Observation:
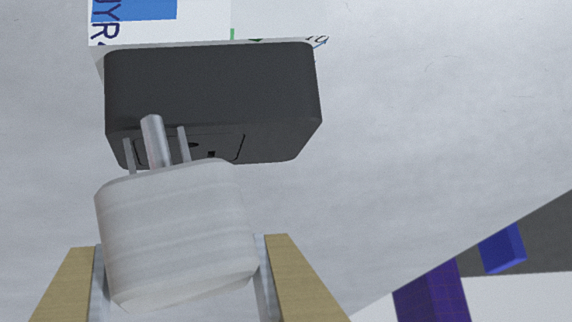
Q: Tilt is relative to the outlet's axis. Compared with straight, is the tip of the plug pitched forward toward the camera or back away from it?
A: The tip is pitched back away from the camera.

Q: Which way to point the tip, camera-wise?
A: Toward the camera.

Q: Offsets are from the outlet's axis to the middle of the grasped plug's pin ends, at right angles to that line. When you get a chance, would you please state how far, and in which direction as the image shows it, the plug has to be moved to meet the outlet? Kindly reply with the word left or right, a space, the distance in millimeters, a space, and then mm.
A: right 8.7 mm

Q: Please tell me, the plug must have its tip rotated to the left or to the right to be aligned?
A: To the right.

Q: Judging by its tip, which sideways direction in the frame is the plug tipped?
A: Left

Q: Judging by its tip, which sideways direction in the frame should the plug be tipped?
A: Right

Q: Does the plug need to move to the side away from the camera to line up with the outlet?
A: Yes

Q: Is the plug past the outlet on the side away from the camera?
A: No
